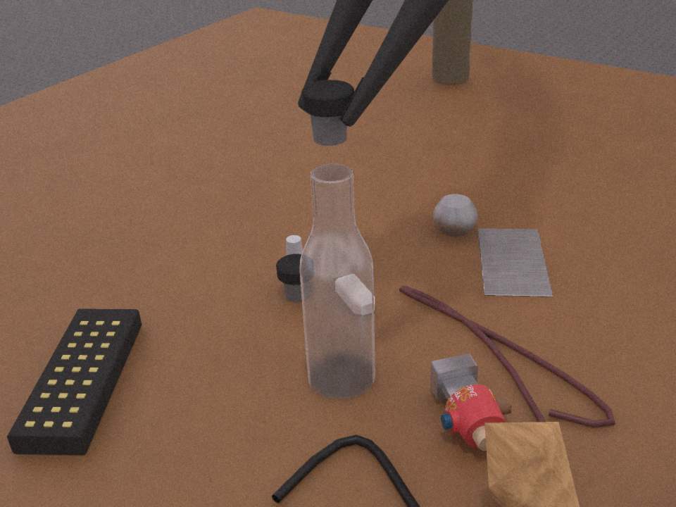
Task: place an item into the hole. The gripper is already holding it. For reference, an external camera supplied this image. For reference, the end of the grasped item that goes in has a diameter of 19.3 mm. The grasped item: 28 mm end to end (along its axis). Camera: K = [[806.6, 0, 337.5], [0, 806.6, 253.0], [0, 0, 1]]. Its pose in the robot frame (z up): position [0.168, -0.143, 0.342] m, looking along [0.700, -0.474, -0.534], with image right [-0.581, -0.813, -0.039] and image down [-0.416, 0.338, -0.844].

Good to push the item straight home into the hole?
Yes. It's lined up and straight, so slide it straight in.
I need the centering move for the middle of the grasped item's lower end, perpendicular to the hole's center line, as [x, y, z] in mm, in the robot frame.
[0.0, 0.0, 0.0]
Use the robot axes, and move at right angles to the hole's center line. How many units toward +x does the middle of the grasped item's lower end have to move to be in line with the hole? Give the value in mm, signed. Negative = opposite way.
0.0
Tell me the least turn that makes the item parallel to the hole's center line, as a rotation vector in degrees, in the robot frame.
[0, 0, 0]
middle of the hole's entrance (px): [331, 172]
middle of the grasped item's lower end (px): [330, 138]
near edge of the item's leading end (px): [330, 145]
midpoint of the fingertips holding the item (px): [323, 115]
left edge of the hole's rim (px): [313, 173]
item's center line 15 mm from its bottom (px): [328, 112]
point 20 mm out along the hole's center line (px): [330, 138]
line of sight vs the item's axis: 66°
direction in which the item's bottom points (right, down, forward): [0.04, 0.84, 0.53]
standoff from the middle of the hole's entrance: 20.0 mm
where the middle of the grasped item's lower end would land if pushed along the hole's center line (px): [331, 172]
